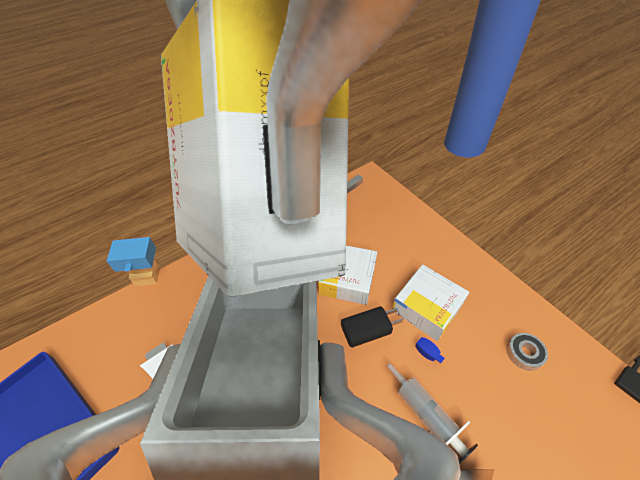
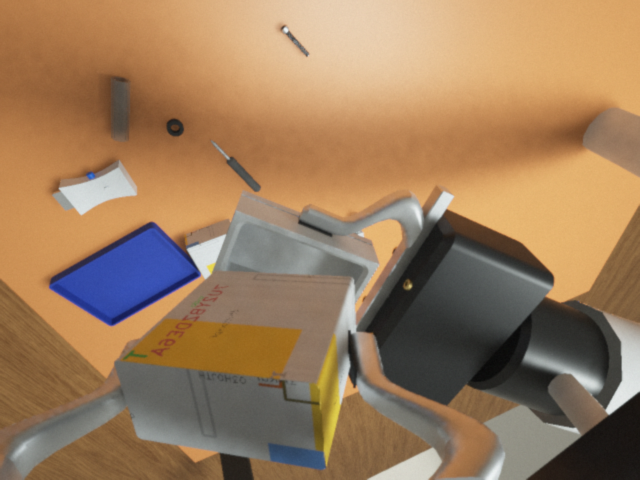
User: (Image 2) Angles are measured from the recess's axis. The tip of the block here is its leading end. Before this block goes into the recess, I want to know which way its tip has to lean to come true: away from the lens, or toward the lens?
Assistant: Toward the lens
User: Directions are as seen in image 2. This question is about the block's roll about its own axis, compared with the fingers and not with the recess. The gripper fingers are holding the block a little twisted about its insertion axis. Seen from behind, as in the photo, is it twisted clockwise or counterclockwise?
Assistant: Counterclockwise
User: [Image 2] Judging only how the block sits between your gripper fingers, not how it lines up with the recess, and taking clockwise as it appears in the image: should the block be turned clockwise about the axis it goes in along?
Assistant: Yes
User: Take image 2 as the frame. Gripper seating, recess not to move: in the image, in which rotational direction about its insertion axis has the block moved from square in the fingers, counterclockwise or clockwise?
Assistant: Counterclockwise
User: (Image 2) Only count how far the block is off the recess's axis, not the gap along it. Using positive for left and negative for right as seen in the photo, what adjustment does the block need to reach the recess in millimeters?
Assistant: -3.4 mm
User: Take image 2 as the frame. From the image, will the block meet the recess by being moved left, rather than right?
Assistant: No
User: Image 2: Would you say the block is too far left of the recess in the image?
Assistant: Yes
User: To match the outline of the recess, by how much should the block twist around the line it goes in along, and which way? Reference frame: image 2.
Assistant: Clockwise, 29°.
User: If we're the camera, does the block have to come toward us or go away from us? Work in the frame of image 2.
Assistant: away from us
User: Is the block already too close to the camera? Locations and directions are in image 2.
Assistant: Yes
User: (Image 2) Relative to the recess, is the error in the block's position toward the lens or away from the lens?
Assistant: Toward the lens
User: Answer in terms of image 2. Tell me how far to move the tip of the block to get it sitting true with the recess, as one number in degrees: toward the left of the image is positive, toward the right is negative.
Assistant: 16°
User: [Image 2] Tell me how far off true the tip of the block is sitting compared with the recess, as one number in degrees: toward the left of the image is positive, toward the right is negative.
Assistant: -16°
